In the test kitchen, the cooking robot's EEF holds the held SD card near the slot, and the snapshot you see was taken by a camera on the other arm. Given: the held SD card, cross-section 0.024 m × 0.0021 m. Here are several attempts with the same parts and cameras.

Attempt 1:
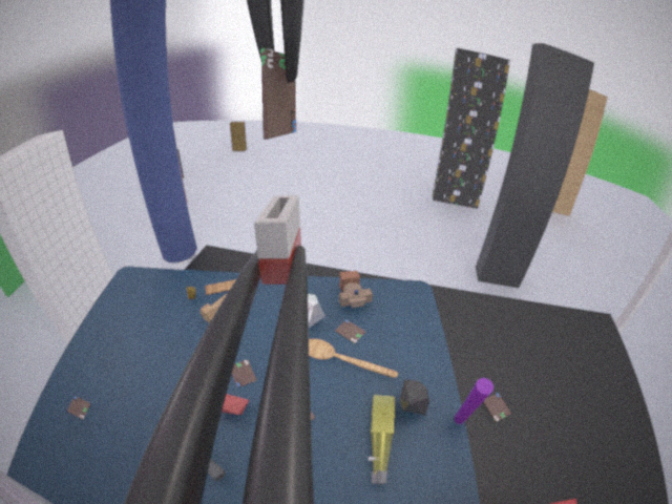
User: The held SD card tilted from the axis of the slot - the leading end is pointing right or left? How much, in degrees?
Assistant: 0 degrees

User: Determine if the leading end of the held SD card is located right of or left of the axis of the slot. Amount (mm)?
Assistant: right, 2.6 mm

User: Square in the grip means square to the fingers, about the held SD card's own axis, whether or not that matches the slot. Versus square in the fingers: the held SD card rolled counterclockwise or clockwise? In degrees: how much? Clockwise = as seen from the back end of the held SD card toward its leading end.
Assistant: clockwise, 16 degrees
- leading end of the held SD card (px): (281, 135)
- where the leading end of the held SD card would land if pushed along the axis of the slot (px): (284, 202)

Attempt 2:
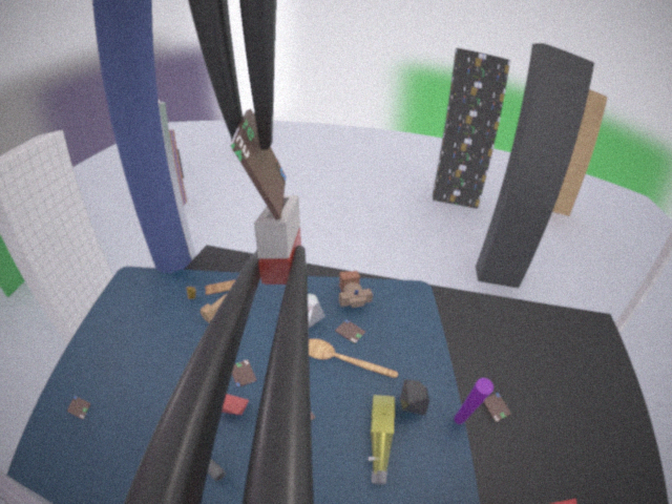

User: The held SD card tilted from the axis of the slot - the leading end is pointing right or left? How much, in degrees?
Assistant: right, 21 degrees

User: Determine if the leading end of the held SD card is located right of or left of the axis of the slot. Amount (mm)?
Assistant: right, 1.3 mm

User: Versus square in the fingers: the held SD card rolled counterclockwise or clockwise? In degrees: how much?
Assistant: counterclockwise, 4 degrees
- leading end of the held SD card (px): (281, 197)
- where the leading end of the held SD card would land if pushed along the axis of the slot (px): (282, 210)

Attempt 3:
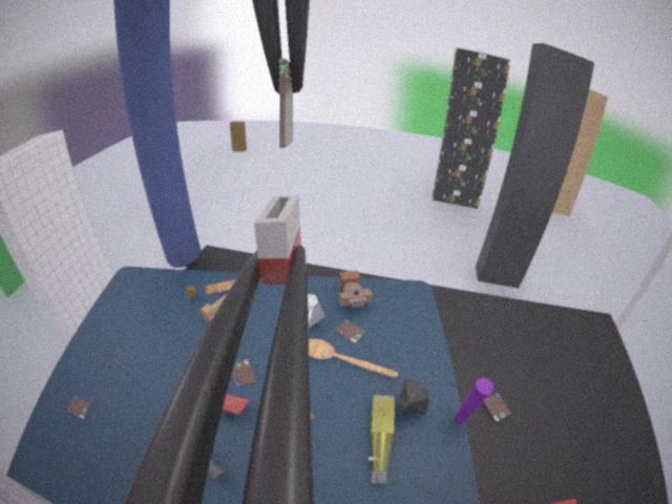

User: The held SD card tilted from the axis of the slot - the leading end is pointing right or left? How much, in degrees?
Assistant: left, 2 degrees

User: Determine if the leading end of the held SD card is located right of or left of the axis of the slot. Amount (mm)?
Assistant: right, 4.5 mm

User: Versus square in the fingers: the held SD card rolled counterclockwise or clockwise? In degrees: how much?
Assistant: counterclockwise, 3 degrees
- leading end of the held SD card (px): (286, 145)
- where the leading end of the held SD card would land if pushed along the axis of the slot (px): (289, 201)

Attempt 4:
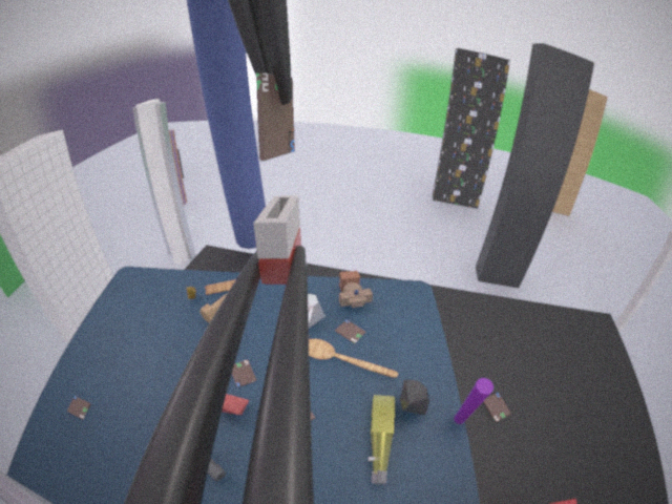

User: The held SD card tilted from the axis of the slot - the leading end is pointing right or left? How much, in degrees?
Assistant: 0 degrees

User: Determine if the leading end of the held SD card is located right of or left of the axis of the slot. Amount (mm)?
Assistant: right, 1.3 mm

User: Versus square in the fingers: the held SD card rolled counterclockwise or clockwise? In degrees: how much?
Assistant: 0 degrees
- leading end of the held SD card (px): (278, 156)
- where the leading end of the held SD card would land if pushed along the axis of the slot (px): (281, 200)

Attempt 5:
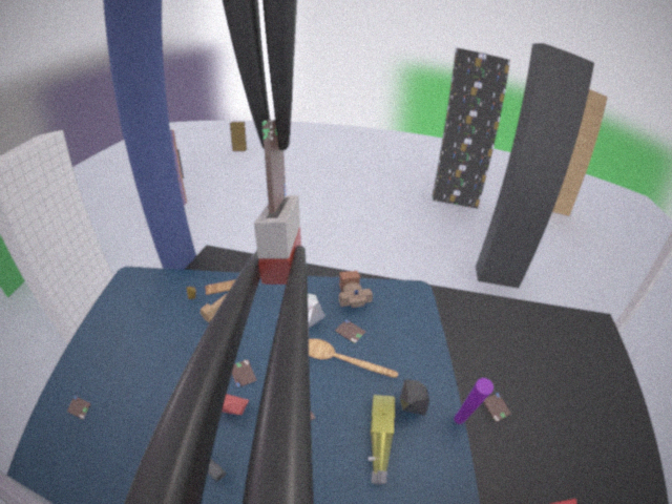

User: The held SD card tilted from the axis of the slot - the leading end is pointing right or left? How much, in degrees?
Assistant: 0 degrees

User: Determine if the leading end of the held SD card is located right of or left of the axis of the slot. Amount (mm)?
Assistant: 0.0 mm

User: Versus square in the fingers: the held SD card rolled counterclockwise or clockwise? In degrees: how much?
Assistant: 0 degrees
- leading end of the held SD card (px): (278, 203)
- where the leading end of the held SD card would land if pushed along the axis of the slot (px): (278, 206)
